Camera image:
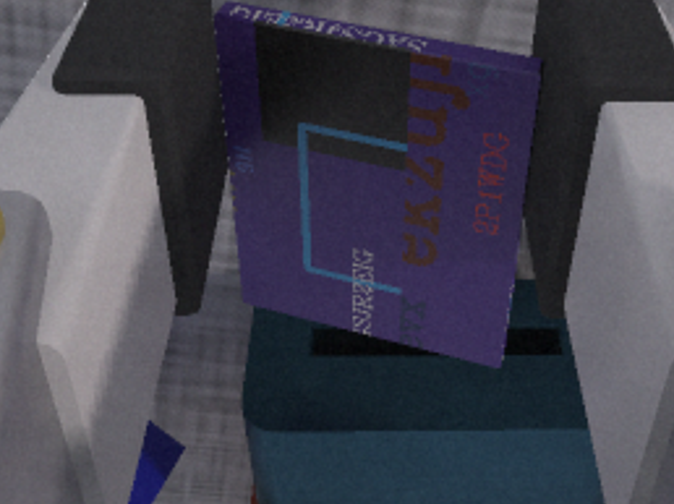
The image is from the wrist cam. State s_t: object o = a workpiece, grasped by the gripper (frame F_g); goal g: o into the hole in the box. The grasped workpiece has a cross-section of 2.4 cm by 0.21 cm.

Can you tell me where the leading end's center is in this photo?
(371, 326)

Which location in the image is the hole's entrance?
(436, 340)

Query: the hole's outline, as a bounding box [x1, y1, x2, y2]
[311, 325, 562, 354]

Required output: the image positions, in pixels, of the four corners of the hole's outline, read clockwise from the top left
(313, 327), (557, 325), (562, 352), (311, 354)

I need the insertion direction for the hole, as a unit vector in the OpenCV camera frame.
[0.00, 0.81, 0.58]

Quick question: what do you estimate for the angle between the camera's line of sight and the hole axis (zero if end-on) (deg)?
37 degrees

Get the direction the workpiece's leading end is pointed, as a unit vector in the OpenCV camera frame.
[-0.02, 0.82, 0.57]

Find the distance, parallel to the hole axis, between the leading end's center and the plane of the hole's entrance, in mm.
10 mm

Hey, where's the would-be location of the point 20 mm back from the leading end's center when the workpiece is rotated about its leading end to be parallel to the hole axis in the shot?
(367, 163)

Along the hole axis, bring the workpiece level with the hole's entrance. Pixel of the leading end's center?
(372, 393)

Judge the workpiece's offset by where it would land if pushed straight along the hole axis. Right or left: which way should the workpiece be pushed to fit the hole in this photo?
It should be pushed to the right.

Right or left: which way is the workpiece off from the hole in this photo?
It's off to the left.

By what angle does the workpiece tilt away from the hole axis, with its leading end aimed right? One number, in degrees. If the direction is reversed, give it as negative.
-1

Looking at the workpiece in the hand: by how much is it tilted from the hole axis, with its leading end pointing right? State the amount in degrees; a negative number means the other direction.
-1

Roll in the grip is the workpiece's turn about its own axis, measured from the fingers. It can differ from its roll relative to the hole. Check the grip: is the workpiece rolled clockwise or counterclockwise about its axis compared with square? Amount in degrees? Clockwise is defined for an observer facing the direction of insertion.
clockwise, 17 degrees

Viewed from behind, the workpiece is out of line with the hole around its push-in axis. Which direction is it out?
Clockwise

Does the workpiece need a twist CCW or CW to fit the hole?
It needs a 17° twist CCW.

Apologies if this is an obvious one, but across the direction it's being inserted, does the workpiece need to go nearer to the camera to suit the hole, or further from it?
further

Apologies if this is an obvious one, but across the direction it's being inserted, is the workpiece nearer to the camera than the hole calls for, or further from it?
nearer
